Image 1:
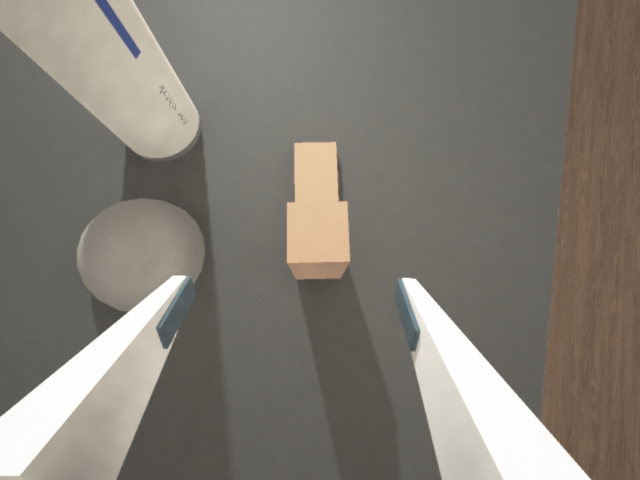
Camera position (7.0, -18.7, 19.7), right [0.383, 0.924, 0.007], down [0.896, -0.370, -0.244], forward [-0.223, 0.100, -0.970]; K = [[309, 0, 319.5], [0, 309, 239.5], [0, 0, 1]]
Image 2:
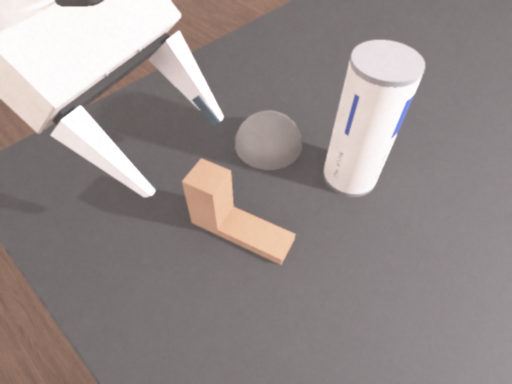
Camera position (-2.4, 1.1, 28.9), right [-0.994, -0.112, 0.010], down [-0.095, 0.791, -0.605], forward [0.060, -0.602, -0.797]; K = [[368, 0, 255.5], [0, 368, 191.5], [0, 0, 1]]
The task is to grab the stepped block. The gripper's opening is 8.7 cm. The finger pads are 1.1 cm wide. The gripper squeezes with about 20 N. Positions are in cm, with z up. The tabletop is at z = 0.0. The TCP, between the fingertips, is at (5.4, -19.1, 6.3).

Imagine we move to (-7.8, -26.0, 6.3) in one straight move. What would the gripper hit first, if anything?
The stepped block
